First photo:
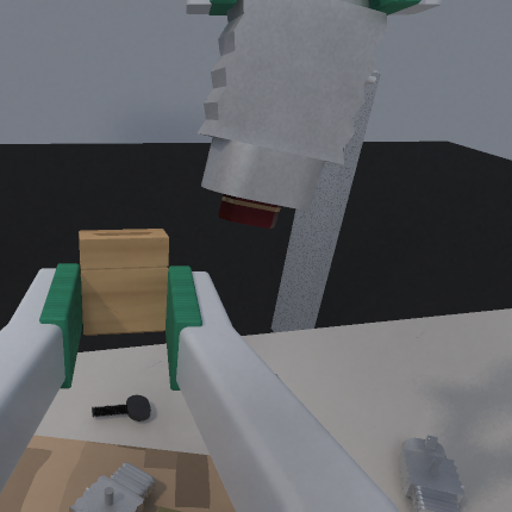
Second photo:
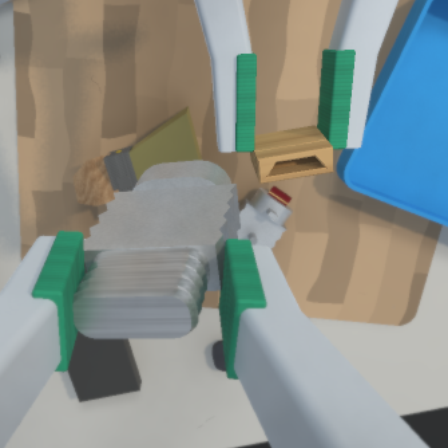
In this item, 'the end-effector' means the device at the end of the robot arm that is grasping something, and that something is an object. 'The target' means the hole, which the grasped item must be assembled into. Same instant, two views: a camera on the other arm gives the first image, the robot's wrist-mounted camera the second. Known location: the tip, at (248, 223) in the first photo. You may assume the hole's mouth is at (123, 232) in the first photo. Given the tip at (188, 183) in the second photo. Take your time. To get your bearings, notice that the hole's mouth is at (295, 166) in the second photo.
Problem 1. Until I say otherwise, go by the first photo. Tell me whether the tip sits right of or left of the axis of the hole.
Right
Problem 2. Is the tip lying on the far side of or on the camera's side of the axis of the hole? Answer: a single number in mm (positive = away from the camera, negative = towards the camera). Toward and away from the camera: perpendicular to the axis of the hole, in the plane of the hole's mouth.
6.3
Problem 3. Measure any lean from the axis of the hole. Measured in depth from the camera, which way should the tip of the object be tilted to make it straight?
Away from the camera
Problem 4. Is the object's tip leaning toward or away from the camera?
It's leaning toward the camera.
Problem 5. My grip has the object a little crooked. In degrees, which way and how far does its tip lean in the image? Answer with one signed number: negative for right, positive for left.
10.4°
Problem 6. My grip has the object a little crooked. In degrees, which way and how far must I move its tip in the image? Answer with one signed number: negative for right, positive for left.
-10.4°
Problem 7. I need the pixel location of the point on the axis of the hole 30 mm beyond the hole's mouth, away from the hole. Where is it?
(122, 93)
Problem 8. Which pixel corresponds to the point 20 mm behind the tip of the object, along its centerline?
(272, 137)
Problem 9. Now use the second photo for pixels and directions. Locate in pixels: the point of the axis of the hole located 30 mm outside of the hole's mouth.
(318, 205)
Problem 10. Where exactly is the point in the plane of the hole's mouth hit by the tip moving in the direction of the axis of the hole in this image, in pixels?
(188, 181)
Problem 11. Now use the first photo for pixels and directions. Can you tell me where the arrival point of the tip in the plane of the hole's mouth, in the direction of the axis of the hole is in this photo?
(247, 230)
